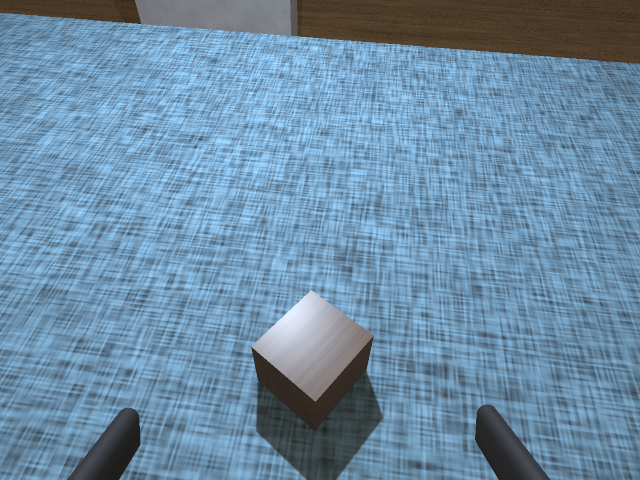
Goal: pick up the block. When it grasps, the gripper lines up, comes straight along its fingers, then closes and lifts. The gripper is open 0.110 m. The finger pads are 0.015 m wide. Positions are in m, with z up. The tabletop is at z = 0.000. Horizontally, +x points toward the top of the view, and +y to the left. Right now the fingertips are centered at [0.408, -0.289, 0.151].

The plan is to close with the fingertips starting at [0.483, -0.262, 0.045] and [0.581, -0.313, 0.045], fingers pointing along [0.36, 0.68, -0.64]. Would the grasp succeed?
No.
